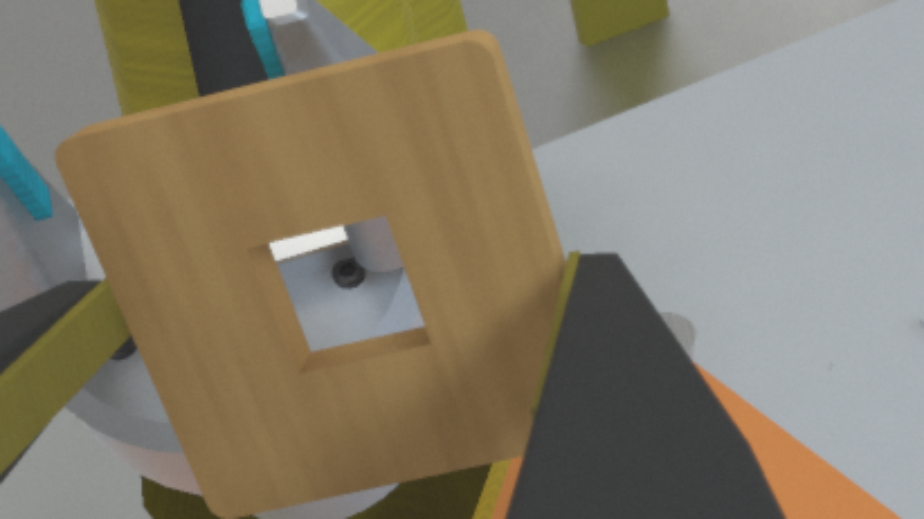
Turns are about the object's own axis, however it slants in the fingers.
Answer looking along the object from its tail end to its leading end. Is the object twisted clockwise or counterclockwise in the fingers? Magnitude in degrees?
Counterclockwise, 11 degrees

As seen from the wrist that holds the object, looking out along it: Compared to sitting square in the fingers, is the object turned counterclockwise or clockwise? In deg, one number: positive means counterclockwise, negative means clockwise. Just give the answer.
+11

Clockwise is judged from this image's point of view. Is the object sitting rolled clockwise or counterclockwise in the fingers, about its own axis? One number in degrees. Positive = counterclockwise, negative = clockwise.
+11
